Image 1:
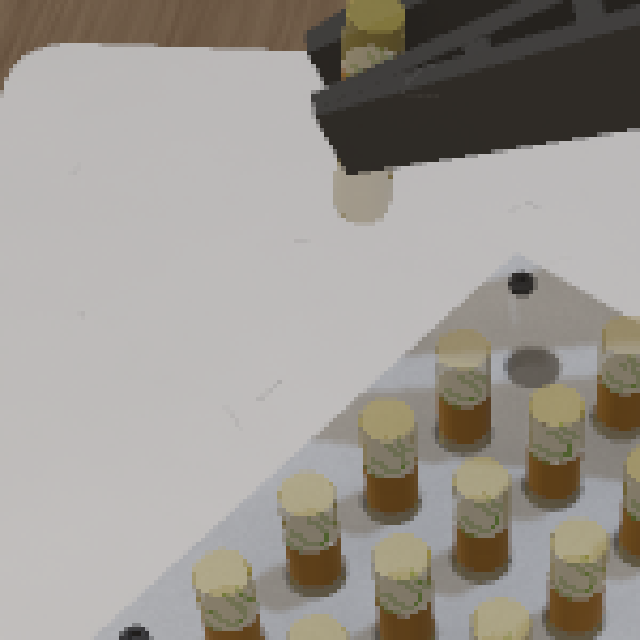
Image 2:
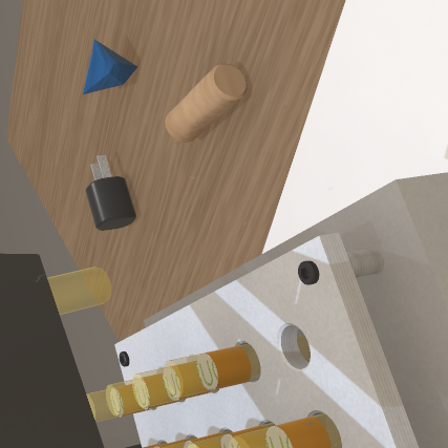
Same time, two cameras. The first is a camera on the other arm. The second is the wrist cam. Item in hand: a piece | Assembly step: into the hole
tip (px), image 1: (361, 207)
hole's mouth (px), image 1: (533, 365)
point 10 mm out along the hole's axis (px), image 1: (534, 321)
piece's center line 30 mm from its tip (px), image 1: (374, 36)
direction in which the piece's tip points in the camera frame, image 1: [-0.12, 0.53, 0.84]
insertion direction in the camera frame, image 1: [-0.01, 0.52, 0.86]
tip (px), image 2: (102, 284)
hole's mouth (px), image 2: (293, 347)
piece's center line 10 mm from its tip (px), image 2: (61, 294)
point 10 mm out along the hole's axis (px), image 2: (251, 356)
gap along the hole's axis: 30.6 mm
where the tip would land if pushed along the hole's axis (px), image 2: (224, 263)
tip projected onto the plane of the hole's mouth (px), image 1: (372, 350)

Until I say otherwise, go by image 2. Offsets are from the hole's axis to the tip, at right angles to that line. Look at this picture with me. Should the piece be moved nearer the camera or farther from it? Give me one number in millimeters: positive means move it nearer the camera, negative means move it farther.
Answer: +16.7 mm

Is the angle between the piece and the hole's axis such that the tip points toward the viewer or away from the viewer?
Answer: away

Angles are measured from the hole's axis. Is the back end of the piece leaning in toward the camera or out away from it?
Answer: toward

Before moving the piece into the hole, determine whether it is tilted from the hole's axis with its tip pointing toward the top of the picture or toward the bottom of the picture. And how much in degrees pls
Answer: up, 4°

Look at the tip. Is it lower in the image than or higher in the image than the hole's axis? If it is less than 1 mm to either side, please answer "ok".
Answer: higher

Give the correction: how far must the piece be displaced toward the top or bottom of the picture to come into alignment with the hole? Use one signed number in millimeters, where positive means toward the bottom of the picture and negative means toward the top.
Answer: +20.0 mm
